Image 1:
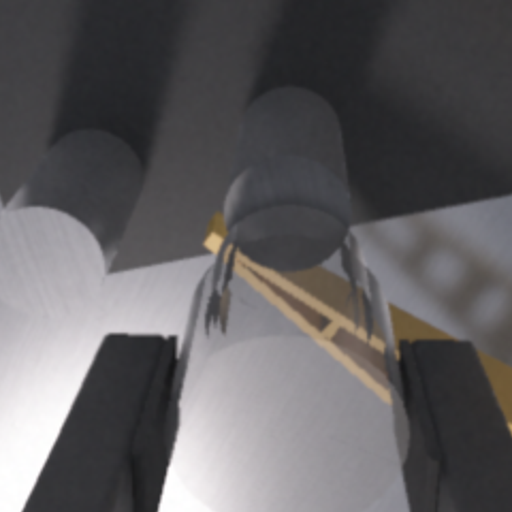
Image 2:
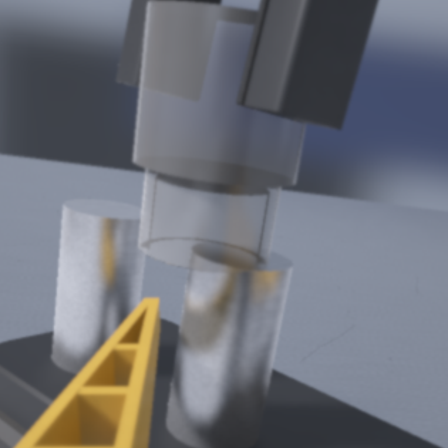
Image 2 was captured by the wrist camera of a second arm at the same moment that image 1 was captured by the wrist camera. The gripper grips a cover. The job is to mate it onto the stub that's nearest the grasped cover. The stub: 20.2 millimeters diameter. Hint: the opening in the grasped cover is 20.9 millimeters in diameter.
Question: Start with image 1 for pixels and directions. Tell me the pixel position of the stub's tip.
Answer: (287, 215)

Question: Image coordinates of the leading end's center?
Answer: (290, 273)

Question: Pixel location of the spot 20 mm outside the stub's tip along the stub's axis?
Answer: (286, 275)

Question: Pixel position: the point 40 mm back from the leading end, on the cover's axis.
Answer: (286, 434)

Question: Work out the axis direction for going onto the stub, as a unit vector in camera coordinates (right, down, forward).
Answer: [0.01, -0.40, 0.92]

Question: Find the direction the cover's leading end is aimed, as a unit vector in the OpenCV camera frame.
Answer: [0.01, -0.41, 0.91]

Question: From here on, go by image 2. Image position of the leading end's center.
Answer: (203, 253)

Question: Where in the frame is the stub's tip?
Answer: (242, 255)

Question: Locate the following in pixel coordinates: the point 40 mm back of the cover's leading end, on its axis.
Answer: (234, 21)

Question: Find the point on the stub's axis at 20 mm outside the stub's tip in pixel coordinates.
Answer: (259, 152)

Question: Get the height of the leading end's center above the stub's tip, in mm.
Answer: 0.8 mm

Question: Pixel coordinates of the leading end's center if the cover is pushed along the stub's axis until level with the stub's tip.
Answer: (202, 257)

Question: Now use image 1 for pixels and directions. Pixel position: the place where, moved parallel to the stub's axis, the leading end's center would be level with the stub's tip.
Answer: (290, 270)

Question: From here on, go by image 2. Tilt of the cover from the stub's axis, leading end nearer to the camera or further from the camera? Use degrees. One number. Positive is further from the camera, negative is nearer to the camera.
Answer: +1

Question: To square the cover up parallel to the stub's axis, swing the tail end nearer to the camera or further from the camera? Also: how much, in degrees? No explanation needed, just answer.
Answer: further, 1°

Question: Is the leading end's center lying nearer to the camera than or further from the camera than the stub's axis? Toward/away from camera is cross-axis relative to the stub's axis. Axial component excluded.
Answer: nearer

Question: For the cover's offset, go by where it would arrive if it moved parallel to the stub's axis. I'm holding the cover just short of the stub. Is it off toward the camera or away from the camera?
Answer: It's off toward the camera.

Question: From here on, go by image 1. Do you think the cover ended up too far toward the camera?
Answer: No

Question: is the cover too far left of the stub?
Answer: no

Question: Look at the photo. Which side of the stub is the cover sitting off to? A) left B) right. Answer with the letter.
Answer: B
